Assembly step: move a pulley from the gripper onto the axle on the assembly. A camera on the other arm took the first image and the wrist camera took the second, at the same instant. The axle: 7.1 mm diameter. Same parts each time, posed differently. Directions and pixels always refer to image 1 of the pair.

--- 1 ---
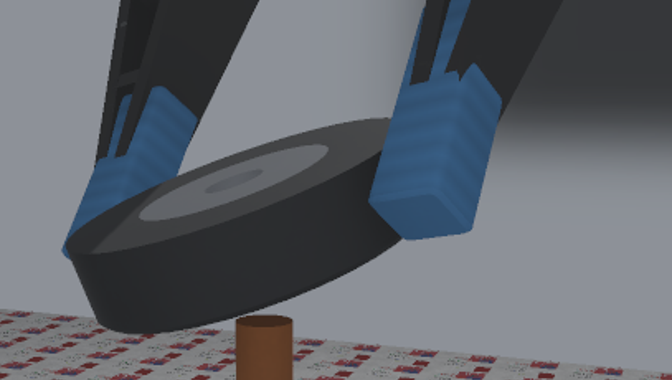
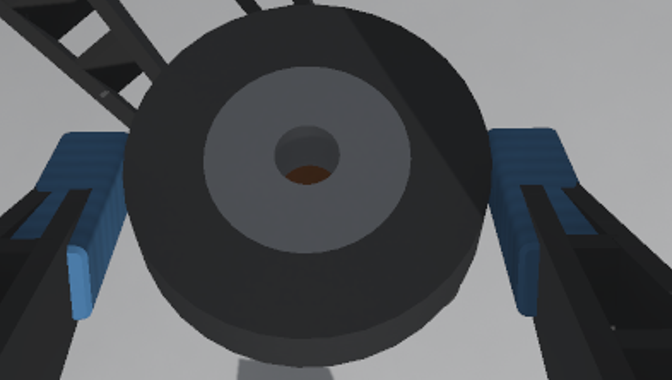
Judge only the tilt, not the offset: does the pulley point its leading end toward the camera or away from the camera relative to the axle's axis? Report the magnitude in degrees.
away, 5 deg

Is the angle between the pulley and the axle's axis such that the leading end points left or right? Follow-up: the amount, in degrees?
right, 19 deg

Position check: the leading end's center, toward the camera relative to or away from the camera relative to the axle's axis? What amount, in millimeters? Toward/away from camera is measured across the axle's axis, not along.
away, 2.7 mm

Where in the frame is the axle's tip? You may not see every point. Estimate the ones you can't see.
(264, 320)

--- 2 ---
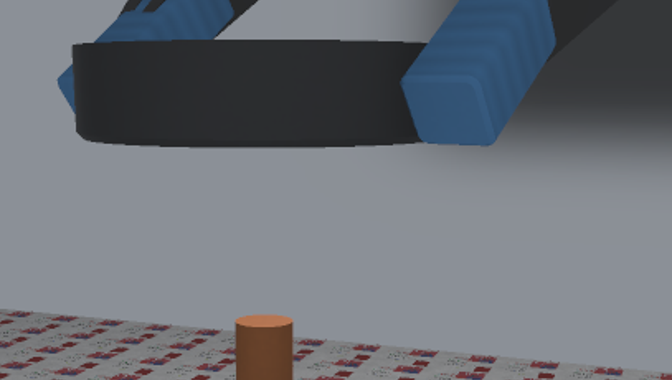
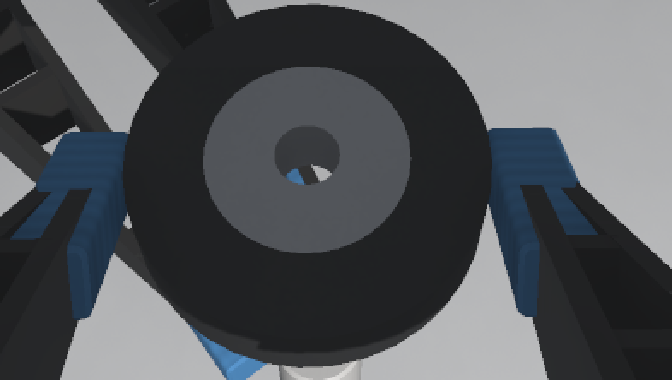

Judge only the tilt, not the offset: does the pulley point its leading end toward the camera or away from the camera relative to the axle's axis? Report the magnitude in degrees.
0 deg

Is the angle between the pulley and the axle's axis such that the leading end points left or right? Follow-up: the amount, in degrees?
0 deg

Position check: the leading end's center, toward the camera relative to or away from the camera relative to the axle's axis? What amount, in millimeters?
0.0 mm

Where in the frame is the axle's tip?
(264, 320)
